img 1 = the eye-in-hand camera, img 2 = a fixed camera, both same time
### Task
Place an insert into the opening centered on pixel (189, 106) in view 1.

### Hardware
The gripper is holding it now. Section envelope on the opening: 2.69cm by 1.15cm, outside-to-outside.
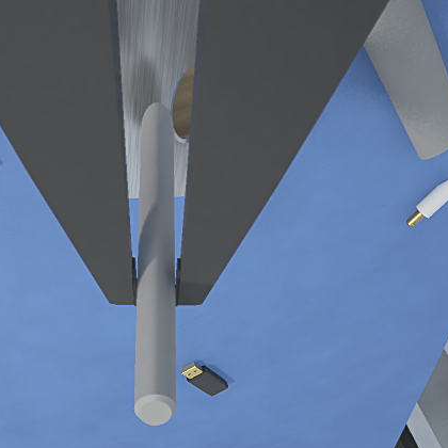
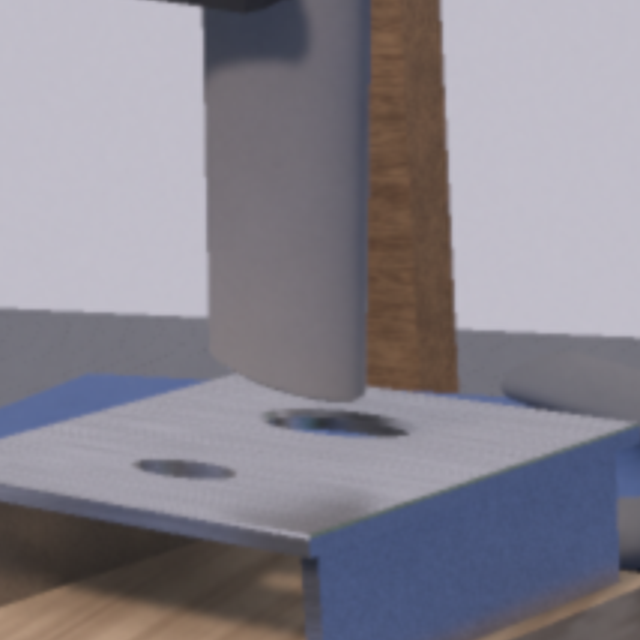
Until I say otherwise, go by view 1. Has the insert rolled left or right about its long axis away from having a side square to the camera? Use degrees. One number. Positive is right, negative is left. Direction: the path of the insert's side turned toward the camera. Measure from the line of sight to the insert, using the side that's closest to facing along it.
0

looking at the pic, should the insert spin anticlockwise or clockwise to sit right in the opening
clockwise

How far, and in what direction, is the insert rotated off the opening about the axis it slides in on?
6 degrees counterclockwise

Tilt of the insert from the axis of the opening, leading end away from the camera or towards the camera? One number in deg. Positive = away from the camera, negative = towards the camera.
-9

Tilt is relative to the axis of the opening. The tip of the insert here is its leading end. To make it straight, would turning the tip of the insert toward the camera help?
No

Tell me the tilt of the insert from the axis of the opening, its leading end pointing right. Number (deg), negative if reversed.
15

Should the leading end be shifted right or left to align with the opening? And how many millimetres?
Right, 13.0 mm

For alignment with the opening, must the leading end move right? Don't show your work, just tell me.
Yes
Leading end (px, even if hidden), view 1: (157,130)
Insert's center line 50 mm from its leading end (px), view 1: (156,260)
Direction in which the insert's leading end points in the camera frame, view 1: [-0.03, -0.90, 0.43]
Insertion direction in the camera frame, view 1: [-0.24, -0.77, 0.59]
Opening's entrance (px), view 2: (336,422)
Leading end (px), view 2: (286,376)
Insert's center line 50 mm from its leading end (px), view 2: (285,38)
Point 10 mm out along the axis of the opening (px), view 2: (332,354)
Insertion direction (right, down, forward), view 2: [0.05, 0.95, 0.31]
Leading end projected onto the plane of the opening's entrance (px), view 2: (291,443)
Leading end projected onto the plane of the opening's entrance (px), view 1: (152,114)
